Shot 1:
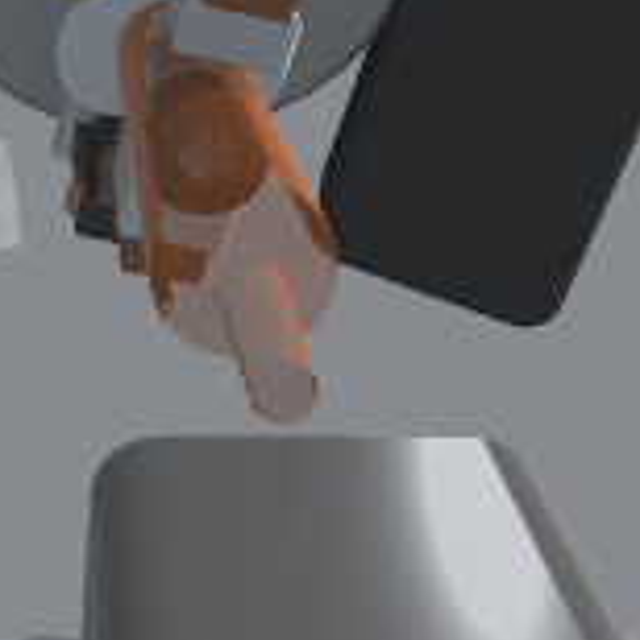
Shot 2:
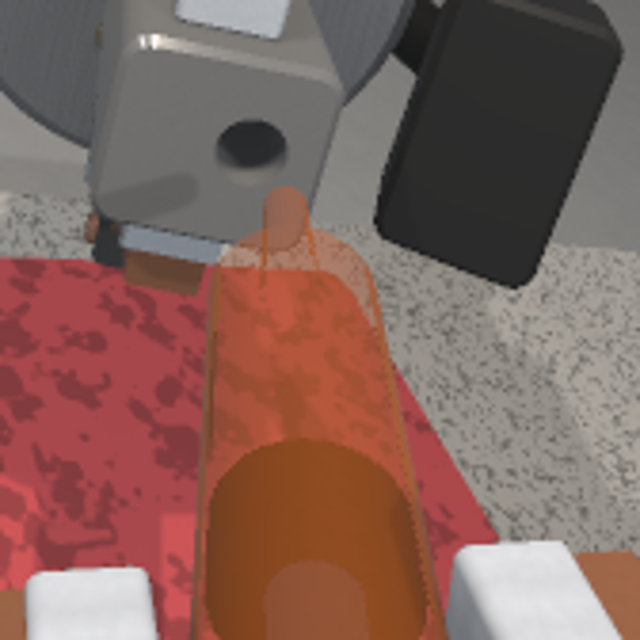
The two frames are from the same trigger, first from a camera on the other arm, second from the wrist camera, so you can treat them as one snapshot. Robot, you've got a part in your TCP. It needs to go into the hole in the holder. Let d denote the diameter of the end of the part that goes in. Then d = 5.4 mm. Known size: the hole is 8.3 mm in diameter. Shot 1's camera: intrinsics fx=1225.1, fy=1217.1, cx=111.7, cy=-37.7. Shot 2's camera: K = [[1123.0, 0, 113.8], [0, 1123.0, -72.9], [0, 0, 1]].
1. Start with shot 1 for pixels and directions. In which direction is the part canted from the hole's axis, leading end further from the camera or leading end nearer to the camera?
Nearer
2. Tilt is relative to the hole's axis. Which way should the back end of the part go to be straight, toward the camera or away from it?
Toward the camera, by 6°.
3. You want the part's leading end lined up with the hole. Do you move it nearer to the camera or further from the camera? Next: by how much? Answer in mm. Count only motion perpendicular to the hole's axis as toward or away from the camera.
Further, 2 mm
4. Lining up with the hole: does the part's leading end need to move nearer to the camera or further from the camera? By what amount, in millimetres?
Further, 2 mm
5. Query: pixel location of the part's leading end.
[284, 394]
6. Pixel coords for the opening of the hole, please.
[312, 557]
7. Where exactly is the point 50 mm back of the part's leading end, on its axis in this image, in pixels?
[198, 130]
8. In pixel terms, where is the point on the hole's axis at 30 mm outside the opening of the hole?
[228, 266]
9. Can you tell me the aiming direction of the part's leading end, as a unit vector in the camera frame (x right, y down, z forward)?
[0.04, 0.20, -0.98]
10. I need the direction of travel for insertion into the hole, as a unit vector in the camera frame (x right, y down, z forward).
[0.06, 0.30, -0.95]
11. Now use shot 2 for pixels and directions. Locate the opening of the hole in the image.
[251, 152]
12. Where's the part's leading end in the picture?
[285, 205]
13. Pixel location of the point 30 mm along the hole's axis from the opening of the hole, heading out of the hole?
[284, 320]
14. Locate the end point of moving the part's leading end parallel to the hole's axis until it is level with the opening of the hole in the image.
[272, 153]
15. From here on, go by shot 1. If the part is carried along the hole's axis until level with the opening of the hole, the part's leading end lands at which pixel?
[324, 522]
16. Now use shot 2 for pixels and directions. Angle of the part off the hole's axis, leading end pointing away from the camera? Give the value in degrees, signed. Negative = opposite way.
4
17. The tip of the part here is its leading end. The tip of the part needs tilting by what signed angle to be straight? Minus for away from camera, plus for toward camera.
+4°
